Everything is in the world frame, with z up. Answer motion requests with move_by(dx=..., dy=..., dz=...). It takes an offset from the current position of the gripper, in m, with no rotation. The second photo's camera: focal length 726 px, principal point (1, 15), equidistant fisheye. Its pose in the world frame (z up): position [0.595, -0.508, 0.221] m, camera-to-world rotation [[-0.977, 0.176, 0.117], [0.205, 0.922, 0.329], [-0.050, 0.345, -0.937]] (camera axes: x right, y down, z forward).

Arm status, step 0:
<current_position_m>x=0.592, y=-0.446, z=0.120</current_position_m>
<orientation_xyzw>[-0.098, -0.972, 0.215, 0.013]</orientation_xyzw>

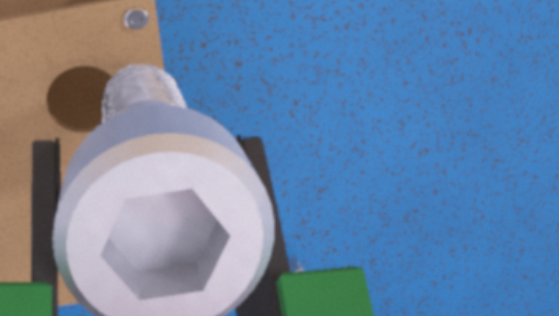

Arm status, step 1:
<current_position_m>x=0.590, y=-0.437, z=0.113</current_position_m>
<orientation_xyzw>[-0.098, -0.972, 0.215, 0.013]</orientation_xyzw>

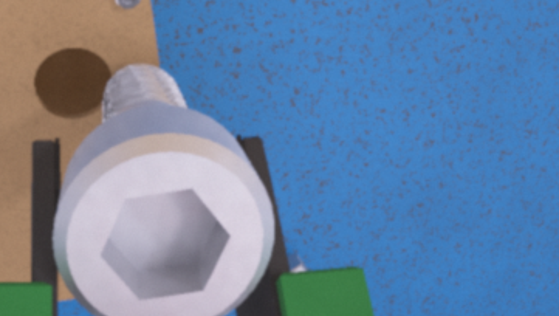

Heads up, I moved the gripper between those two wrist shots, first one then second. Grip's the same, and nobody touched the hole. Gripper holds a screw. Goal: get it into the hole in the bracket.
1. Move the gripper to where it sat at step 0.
move_by(dx=0.002, dy=-0.009, dz=0.007)
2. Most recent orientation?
[-0.098, -0.972, 0.215, 0.013]
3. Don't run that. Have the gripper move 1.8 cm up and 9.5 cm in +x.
move_by(dx=0.095, dy=0.000, dz=0.018)
